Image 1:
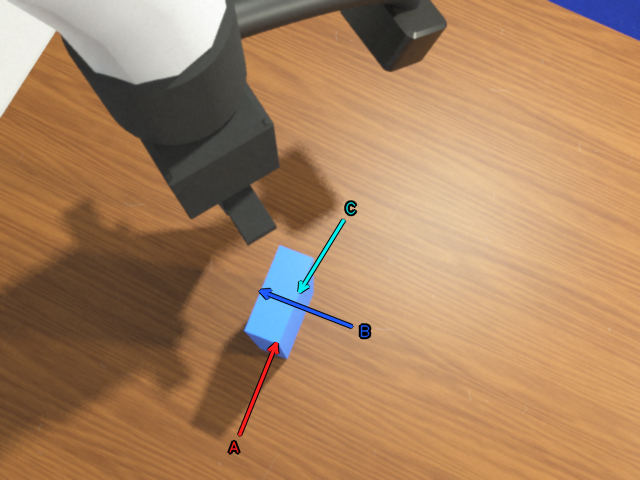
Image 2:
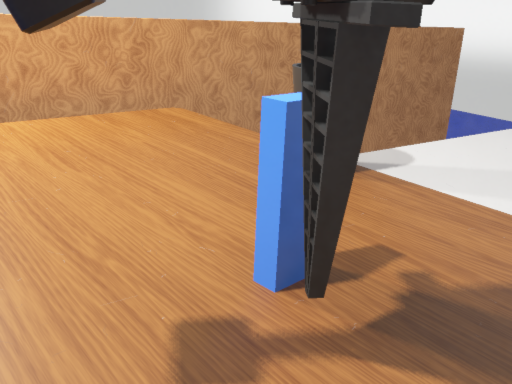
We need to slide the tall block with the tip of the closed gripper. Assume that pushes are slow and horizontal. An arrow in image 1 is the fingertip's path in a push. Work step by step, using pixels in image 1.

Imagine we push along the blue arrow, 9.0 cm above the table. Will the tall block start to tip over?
Center of mass: (283, 309)
Path: (351, 326) to (261, 291)
The push is 9.0 cm up, and the edge of the base is 0.8 cm past the center of mass.
Tipping takes table friction over about 0.1, and most tables have more.
Answer: Yes.
